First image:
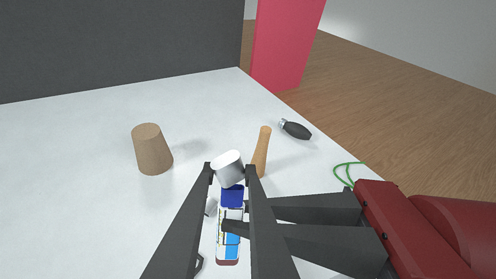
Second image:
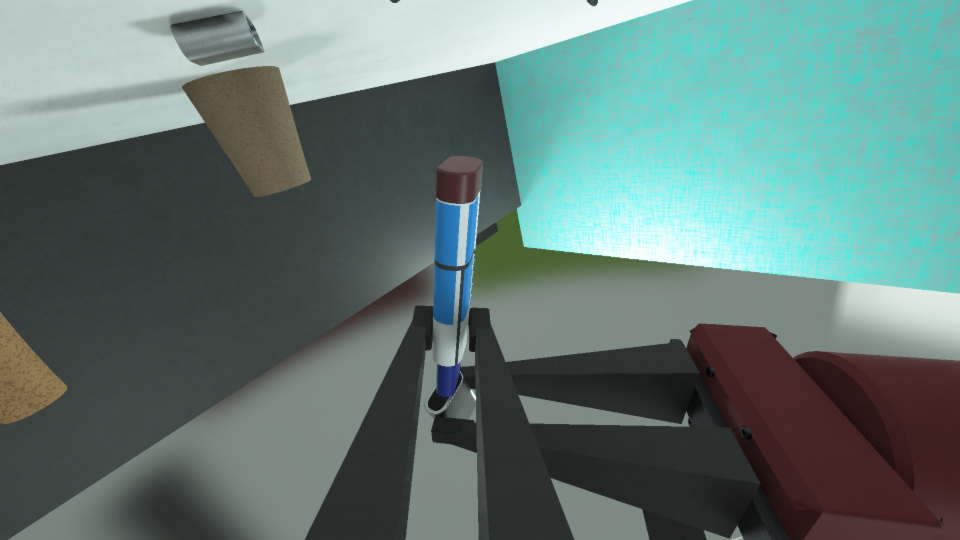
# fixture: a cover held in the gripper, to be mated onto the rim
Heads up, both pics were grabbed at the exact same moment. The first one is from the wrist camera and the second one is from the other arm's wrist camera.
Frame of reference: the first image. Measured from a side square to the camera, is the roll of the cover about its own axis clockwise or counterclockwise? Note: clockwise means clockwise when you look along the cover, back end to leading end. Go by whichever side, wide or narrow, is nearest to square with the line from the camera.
counterclockwise
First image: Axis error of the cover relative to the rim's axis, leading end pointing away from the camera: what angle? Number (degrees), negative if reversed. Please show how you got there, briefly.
Leading end at (233, 178)
20 mm back along its center line: (227, 164)
If it were straight, that would be at (234, 158)
The difference has a component of 4.1 px closer to the camera
At about 0.66 px/mm, that's 4.1 / 0.66 = 6.2 mm
Its back end leans asin(6.2 / 20) = 18° that way, so its leading end points farther from the camera
Answer: 18
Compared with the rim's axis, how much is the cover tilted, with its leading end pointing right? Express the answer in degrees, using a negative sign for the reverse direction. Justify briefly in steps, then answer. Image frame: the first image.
Leading end at (233, 178)
20 mm back along its center line: (227, 164)
If it were straight, that would be at (234, 158)
The difference has a component of 7.2 px left
At about 1.23 px/mm, that's 7.2 / 1.23 = 5.9 mm
Its back end leans asin(5.9 / 20) = 17° that way, so its leading end points right
Answer: 17
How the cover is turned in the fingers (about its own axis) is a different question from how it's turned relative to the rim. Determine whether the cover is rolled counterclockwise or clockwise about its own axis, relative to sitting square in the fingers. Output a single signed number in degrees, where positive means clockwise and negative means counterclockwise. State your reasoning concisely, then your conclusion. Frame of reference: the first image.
Across its leading end, its midline runs from (220, 185) to (245, 171)
Square in the fingers, that would run from (219, 180) to (247, 176)
So it's rolled about 27° counterclockwise
Answer: -27
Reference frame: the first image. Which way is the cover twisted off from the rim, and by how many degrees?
Counterclockwise, 22°
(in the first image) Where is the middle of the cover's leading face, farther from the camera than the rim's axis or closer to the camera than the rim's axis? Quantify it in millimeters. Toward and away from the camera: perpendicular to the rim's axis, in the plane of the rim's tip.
2.0 mm farther
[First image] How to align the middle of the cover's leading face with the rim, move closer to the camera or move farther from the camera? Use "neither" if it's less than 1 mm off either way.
closer
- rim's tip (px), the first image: (232, 186)
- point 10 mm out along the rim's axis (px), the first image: (233, 177)
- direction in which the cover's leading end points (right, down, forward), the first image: [0.21, 0.71, 0.67]
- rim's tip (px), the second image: (448, 380)
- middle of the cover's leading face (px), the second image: (443, 390)
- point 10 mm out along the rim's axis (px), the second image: (447, 395)
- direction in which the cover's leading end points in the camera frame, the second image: [-0.27, -0.69, -0.67]
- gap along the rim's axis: 7.5 mm
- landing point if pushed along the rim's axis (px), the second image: (444, 379)
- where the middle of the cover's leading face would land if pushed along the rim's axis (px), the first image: (232, 185)
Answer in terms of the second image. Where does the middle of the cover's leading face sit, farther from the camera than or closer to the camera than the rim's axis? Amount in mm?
0.5 mm farther
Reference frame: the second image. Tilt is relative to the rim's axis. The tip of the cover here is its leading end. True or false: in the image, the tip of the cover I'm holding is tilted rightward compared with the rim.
False
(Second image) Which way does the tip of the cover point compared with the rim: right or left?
Left
